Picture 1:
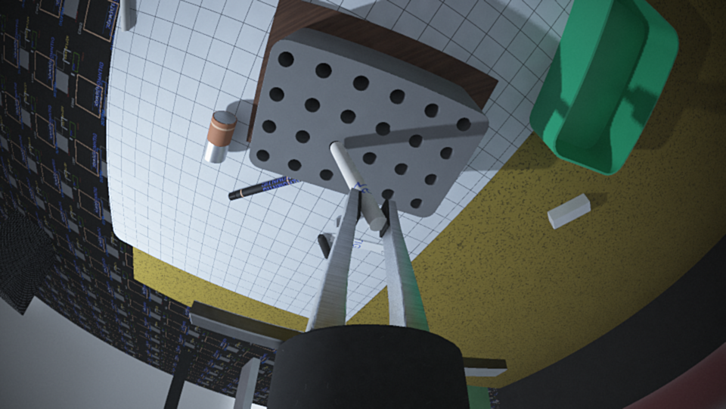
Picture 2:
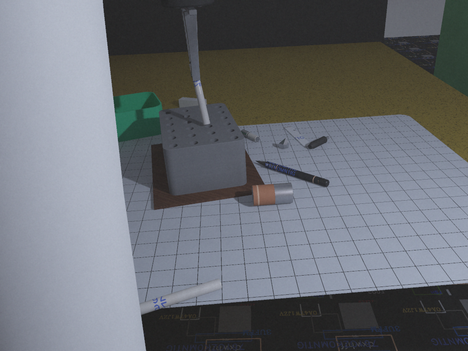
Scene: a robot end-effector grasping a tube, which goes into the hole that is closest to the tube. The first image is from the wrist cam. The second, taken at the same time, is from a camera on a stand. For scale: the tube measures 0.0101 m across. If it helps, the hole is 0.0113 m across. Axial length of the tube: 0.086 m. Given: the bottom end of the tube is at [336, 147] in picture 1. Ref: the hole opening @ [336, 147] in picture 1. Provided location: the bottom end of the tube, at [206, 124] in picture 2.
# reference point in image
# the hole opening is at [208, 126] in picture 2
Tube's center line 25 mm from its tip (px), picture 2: [202, 107]
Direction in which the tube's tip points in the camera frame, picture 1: [-0.32, -0.61, 0.72]
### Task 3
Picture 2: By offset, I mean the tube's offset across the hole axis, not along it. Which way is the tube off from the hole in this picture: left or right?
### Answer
left
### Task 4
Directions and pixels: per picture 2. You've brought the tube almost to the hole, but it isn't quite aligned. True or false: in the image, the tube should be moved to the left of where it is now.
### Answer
False
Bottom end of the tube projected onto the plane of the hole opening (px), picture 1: [337, 144]
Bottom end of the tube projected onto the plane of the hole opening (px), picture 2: [207, 126]
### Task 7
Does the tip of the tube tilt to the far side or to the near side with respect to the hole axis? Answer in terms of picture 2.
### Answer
Near side
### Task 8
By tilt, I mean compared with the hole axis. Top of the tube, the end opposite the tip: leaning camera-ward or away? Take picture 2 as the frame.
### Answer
Away
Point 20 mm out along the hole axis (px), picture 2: [207, 112]
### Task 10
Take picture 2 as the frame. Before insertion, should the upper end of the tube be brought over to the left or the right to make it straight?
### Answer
right
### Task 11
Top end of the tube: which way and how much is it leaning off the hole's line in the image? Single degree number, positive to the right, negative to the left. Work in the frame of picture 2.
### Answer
-8°
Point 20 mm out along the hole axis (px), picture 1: [333, 161]
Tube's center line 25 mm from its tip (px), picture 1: [346, 164]
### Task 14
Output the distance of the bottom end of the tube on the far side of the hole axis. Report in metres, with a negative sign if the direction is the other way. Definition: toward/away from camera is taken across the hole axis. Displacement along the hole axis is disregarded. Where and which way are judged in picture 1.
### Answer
-0.0022
